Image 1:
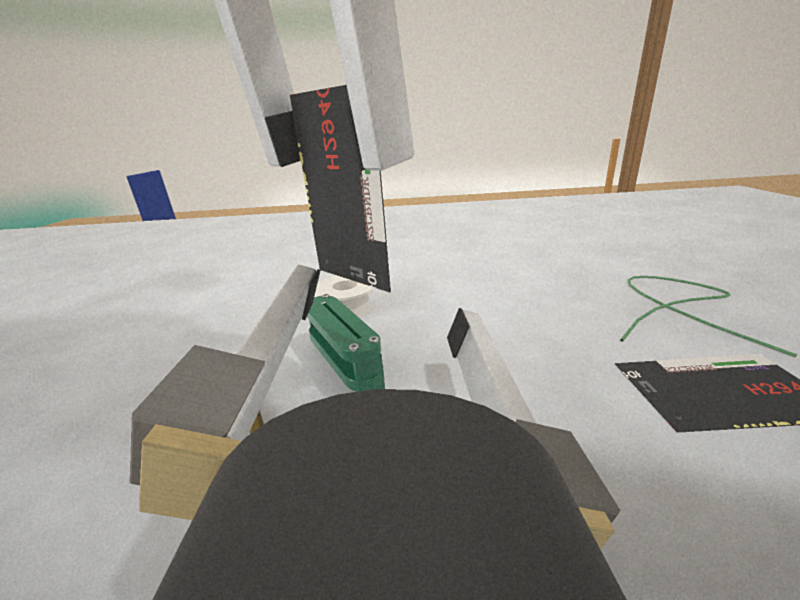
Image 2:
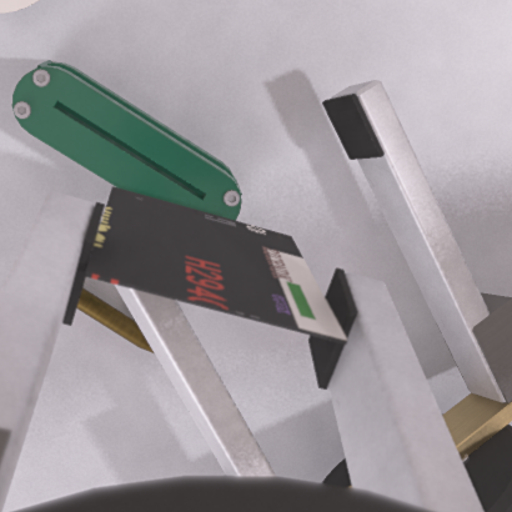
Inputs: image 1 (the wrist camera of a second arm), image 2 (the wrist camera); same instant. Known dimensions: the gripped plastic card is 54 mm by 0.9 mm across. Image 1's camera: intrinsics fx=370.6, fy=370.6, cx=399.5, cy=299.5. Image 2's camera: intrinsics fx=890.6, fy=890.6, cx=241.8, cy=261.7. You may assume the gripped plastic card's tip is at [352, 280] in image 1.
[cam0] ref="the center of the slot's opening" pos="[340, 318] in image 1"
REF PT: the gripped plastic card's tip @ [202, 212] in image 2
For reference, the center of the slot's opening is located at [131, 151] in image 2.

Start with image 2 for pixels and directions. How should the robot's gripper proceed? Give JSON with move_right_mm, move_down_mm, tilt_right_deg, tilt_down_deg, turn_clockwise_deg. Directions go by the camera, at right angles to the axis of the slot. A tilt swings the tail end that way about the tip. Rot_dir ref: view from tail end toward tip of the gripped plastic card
{"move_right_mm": -21.4, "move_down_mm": -12.9, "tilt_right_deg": 0, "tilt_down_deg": 0, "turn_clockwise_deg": 17}
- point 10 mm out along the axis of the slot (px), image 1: [337, 303]
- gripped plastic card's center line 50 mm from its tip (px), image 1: [338, 178]
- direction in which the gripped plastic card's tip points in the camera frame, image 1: [0.07, 0.90, 0.43]
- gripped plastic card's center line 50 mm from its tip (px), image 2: [210, 259]
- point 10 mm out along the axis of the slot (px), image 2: [130, 156]
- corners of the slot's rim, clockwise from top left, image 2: [57, 101], [206, 194], [202, 200], [54, 107]
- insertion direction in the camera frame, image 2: [-0.08, -0.27, 0.96]
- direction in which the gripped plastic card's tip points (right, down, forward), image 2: [-0.08, -0.27, 0.96]
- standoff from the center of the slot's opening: 33 mm
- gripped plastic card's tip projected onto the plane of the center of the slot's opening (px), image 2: [199, 190]
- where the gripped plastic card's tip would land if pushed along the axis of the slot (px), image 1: [359, 335]
